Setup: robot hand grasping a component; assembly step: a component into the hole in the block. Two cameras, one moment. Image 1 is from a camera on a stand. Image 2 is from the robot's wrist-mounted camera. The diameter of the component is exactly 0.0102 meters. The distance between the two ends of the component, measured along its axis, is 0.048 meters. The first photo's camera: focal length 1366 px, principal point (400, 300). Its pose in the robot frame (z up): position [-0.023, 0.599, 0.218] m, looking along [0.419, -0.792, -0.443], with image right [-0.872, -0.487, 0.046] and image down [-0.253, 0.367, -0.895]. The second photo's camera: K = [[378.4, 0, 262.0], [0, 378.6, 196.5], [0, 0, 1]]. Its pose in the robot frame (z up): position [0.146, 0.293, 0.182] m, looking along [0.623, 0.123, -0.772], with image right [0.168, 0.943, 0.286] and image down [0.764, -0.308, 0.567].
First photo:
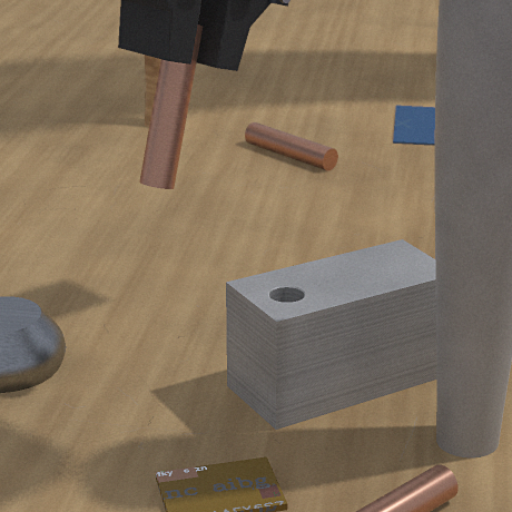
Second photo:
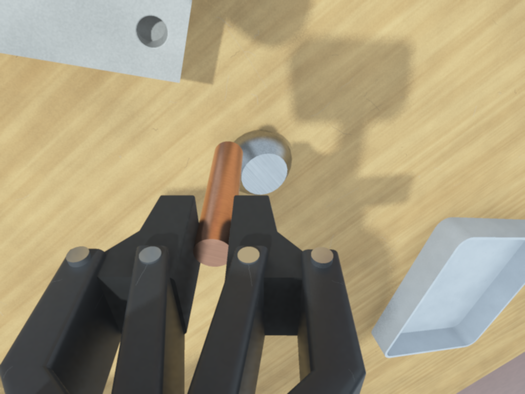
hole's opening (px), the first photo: (286, 293)
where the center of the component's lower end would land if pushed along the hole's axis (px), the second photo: (213, 119)
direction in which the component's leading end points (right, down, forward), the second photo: [0.01, -0.62, 0.79]
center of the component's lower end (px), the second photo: (228, 153)
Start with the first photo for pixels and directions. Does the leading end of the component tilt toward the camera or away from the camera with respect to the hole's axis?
toward
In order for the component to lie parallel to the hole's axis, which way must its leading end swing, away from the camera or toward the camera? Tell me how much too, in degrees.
away, 14°
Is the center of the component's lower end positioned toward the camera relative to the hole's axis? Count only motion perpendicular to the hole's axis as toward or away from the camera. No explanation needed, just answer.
no
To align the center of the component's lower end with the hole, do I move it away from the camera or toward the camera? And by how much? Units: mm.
toward, 12.5 mm
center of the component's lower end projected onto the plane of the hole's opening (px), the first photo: (160, 277)
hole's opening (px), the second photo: (152, 32)
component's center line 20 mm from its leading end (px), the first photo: (168, 118)
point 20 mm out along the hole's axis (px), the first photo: (287, 232)
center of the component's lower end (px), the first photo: (156, 185)
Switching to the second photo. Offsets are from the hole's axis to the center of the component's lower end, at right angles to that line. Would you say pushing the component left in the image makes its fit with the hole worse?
No
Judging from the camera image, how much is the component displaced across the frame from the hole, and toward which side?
9.4 mm toward the right
